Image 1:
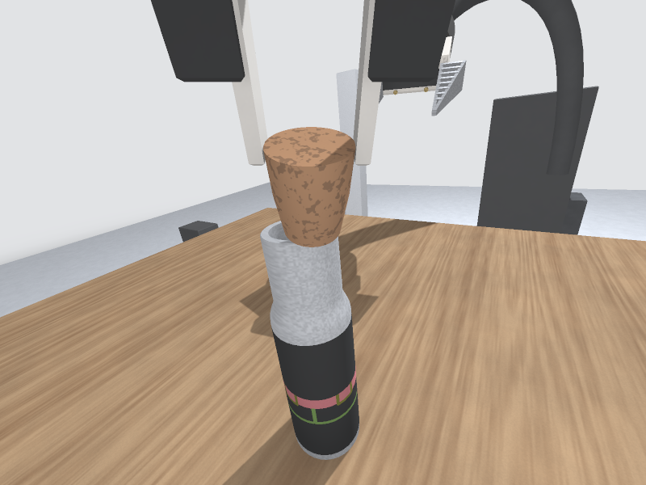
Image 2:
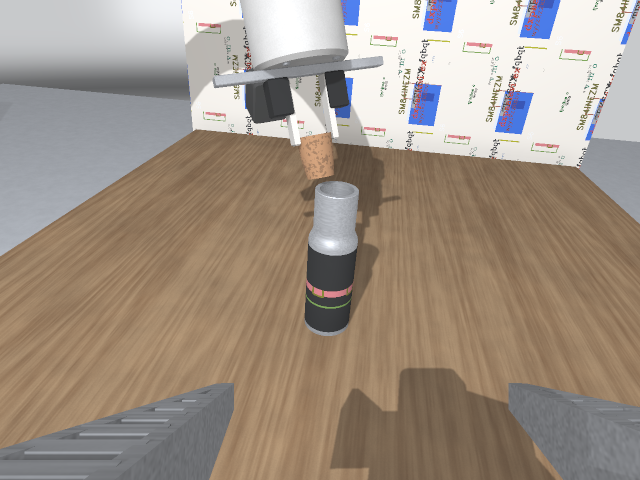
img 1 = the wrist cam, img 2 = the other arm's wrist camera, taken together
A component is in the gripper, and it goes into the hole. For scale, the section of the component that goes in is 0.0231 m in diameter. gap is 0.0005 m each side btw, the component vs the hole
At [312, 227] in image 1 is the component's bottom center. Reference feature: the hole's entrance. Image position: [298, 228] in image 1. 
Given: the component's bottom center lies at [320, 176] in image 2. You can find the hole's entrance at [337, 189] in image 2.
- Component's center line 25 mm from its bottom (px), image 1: [310, 158]
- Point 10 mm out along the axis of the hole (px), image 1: [295, 203]
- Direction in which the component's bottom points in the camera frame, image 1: [0.00, 0.73, 0.69]
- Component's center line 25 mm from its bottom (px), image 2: [314, 140]
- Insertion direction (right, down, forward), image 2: [-0.06, 0.87, 0.49]
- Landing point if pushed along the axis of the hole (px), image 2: [320, 182]
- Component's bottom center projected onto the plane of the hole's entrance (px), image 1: [314, 240]

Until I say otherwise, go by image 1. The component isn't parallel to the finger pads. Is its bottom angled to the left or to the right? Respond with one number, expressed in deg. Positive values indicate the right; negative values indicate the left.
0

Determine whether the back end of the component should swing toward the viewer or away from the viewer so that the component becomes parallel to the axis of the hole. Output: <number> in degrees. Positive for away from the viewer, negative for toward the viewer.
21

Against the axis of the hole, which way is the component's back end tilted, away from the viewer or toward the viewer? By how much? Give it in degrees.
Toward, 21 deg

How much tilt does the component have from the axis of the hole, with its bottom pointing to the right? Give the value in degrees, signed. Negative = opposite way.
-3

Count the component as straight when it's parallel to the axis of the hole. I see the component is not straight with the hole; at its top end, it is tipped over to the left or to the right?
It is tipped to the right.

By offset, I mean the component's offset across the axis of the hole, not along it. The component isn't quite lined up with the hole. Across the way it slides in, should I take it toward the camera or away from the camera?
away

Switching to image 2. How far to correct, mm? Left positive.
-12 mm

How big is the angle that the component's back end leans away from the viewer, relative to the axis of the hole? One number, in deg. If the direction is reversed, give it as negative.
16

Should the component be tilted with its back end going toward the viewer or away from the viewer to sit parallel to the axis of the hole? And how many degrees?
Toward, 16 deg
